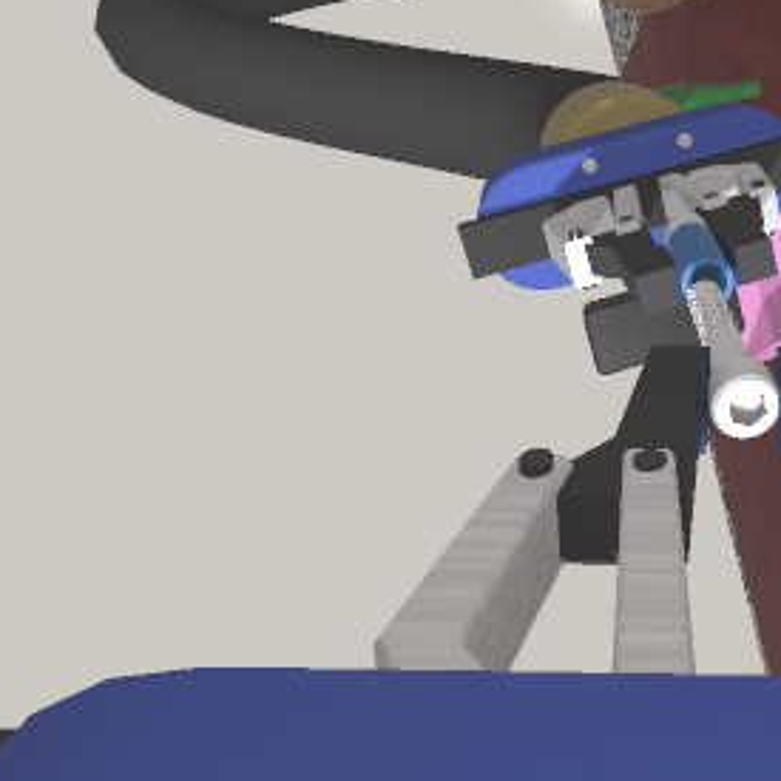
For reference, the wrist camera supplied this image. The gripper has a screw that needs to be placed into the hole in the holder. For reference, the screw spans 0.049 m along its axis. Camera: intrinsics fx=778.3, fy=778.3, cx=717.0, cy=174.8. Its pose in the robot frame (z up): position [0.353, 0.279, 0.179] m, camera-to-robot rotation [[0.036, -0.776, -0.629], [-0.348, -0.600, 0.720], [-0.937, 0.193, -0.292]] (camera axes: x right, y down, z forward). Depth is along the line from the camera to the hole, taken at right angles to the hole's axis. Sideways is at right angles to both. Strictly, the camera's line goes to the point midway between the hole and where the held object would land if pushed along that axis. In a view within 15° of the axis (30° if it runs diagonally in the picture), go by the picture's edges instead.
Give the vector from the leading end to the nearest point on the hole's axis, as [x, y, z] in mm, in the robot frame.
[0.0, -0.4, -2.1]

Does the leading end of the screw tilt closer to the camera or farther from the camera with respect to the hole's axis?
Closer

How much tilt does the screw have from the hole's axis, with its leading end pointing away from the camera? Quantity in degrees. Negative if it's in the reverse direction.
-2

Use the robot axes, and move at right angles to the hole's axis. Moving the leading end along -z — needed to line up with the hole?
Yes

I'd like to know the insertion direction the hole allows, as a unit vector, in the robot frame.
[-0.44, 0.88, -0.17]

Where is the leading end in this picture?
(704, 295)

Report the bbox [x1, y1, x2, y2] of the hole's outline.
[689, 264, 727, 300]

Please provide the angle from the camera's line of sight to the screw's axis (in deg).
25°

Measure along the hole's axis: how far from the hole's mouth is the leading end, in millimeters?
7.7 mm

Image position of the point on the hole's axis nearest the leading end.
(713, 294)

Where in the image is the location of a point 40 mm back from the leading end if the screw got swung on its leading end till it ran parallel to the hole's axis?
(737, 376)

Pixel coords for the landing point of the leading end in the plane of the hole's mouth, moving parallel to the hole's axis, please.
(699, 283)
